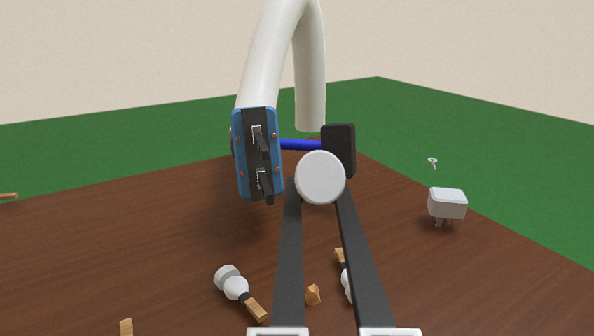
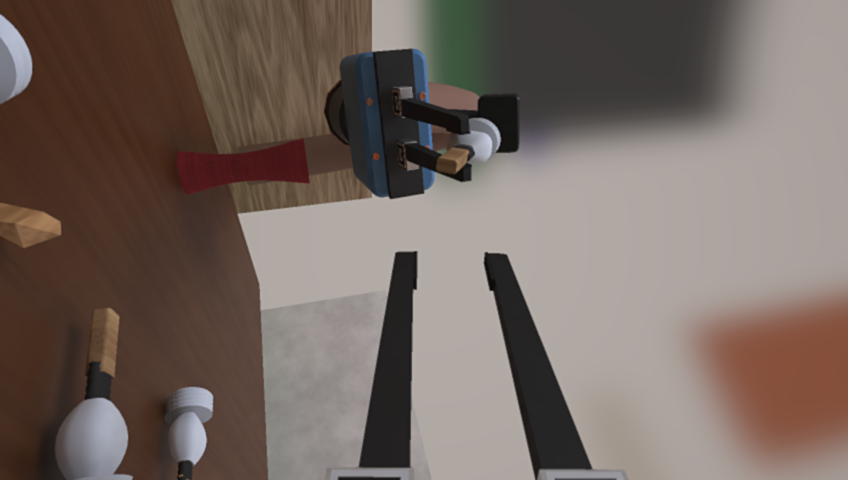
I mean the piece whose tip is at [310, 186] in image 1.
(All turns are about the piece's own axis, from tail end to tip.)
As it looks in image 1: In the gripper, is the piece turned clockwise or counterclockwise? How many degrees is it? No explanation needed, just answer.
10° counterclockwise
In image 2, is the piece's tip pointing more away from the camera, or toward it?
Toward
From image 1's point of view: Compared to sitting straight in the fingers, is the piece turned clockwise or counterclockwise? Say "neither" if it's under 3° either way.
Counterclockwise
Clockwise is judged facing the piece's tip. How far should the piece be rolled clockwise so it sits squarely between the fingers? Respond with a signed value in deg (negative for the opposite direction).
-10
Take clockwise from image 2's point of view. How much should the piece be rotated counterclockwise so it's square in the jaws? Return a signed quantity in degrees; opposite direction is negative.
10
